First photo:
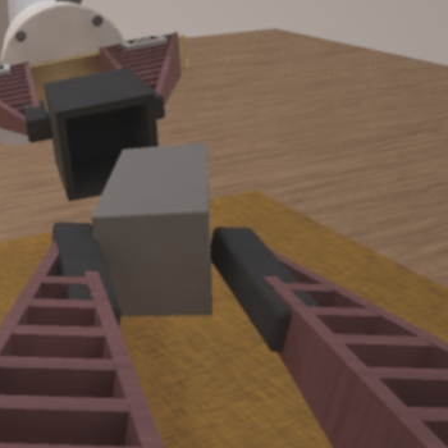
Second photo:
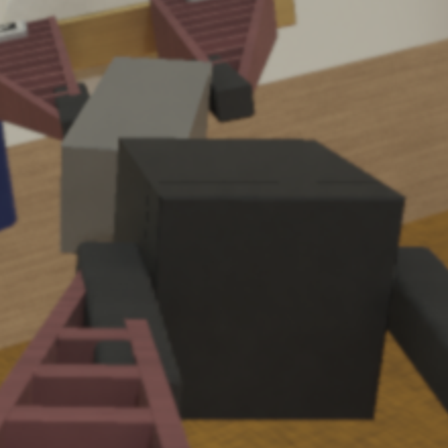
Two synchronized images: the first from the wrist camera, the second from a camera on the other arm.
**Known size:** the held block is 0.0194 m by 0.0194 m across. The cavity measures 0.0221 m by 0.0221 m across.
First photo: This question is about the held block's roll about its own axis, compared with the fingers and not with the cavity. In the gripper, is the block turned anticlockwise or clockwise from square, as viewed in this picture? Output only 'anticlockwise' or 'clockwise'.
anticlockwise

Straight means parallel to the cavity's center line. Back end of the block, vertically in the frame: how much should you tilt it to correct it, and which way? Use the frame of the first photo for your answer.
5.7°, down

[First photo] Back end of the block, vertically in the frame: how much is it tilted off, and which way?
5.7°, up

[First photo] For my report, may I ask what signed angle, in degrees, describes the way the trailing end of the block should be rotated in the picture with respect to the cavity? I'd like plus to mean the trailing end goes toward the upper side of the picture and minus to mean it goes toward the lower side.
-5.7°

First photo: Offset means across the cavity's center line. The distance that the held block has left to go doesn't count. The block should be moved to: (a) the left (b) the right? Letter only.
a

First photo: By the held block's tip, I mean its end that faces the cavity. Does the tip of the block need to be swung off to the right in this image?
No.

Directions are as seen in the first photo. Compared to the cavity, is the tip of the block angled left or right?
Right.

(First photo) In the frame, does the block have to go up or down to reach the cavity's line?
It has to go up in the frame.

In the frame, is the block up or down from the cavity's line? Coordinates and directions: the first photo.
It's down from the line in the frame.

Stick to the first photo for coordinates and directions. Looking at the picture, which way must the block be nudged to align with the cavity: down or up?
Up
